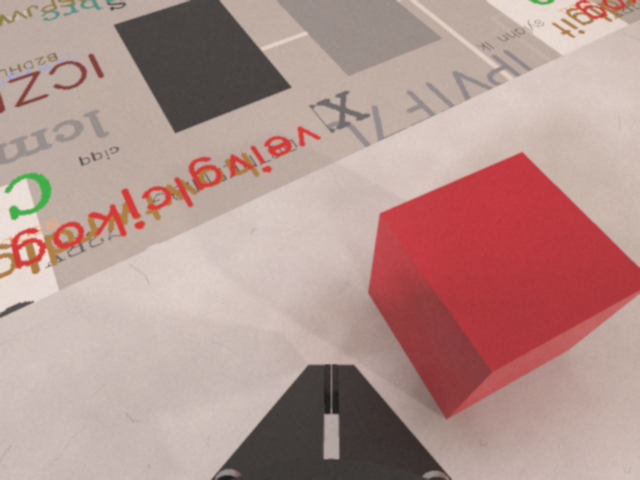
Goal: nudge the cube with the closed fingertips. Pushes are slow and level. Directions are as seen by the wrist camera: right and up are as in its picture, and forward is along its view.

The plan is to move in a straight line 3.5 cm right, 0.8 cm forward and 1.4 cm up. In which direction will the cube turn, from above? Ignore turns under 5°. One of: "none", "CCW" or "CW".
none

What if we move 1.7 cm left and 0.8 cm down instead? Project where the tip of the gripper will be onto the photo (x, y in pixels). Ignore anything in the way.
(278, 398)

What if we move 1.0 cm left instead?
(300, 374)
